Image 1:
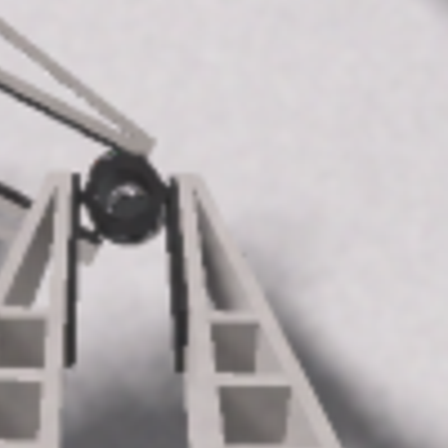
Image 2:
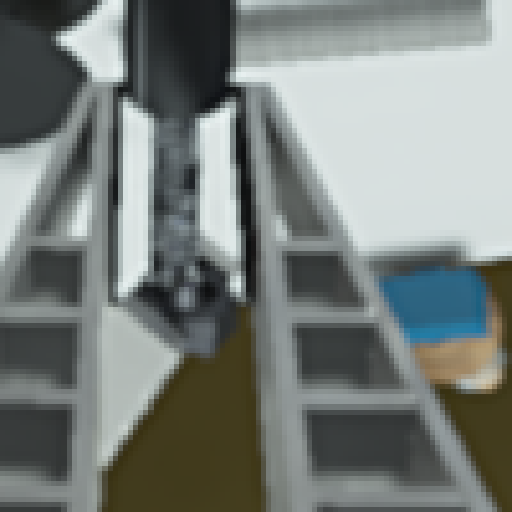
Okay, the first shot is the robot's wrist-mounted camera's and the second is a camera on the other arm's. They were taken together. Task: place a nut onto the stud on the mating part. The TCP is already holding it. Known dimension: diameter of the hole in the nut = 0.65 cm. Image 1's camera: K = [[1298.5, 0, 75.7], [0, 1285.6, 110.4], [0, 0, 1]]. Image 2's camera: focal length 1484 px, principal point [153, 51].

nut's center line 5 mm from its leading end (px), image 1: [124, 195]
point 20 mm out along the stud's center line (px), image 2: [168, 410]
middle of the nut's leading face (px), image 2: [191, 291]
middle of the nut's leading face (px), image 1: [123, 192]
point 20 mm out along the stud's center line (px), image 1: [139, 231]
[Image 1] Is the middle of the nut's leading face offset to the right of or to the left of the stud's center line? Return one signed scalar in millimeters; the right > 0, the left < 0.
-1
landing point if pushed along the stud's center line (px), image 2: [191, 288]
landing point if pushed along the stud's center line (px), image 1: [123, 192]
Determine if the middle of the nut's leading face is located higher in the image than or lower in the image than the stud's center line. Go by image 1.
higher
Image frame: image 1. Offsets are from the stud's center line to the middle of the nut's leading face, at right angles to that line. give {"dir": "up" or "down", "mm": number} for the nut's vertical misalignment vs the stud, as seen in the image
{"dir": "up", "mm": 3}
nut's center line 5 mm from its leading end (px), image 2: [189, 327]
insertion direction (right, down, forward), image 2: [0.02, -0.89, -0.45]
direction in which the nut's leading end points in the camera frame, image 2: [0.02, -0.89, -0.45]
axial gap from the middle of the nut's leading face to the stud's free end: 0 mm
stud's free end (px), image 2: [172, 274]
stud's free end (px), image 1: [133, 217]
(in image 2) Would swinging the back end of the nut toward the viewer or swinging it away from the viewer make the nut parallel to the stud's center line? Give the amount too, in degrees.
0°
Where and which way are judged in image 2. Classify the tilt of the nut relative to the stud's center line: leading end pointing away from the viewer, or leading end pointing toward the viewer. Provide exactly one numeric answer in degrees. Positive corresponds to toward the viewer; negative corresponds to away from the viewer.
0
